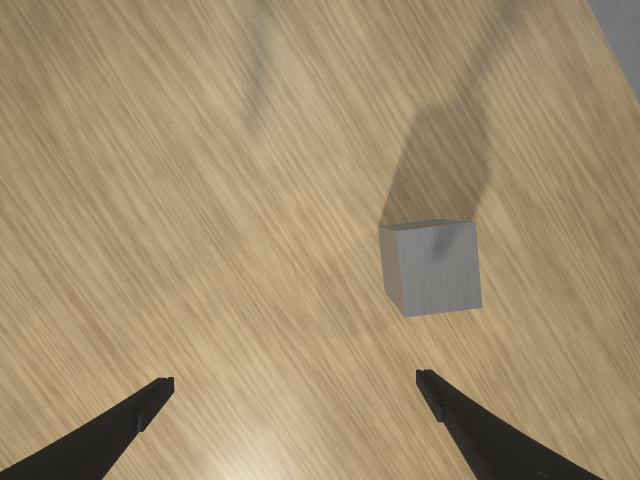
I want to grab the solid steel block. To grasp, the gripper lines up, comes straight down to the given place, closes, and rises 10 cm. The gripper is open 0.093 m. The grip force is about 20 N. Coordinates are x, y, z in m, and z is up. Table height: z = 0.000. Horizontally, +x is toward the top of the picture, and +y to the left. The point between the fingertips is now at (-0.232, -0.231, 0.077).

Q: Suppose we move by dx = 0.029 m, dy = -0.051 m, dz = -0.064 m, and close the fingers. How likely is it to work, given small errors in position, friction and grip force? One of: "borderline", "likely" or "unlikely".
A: likely

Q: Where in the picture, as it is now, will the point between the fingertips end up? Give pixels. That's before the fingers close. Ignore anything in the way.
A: (391, 274)

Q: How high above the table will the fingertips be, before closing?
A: 0.013 m
